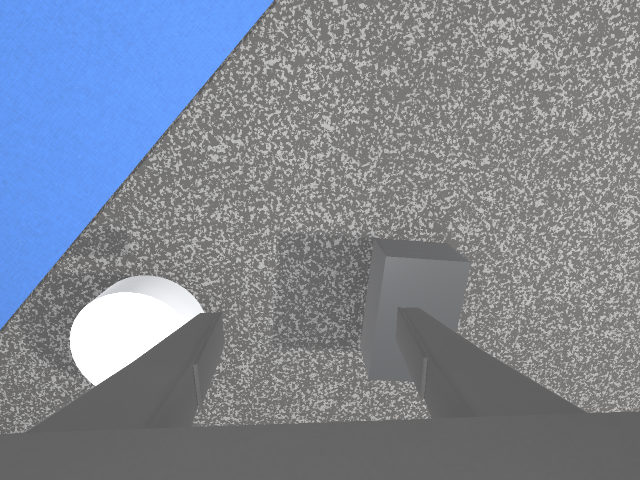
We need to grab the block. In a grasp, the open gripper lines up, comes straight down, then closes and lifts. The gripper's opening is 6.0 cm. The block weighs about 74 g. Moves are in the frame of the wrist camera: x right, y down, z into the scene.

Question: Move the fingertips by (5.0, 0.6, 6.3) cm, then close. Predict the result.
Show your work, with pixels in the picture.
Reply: Open fingertips: (353, 310) and (468, 307)
Their height above the table: 1.8 cm
Way in: clear.
The fingers overlap it by 1.3 cm from their tips.
Width at the pads: 4.1 cm
Once gripped, the pads press on it about 5° from head-on.
Weight: about 74 g
Center of mass: (409, 309), 0.1 cm horizontally from the middle of where it's gripped
The pads can hold that.
Answer: It's held firmly, and lifts cleanly.
